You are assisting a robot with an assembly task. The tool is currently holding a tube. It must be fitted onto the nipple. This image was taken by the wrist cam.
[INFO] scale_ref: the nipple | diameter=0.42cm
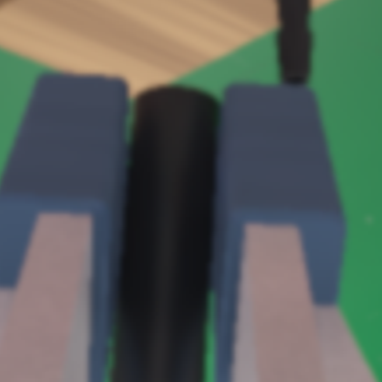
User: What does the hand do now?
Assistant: Tilt the tube's tail end 2° right and 3° towards the camera, pivoting on its leading end. Move the tube 0.0124 m right and 0.0011 m towards the camera. Then guide it straight on.
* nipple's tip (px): [294, 80]
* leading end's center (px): [177, 101]
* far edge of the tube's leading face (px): [179, 118]
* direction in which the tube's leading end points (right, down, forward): [0.06, -0.94, 0.35]
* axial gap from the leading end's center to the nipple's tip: 0.0019 m
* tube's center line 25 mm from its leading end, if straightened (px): [170, 330]
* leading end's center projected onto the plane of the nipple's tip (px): [177, 84]
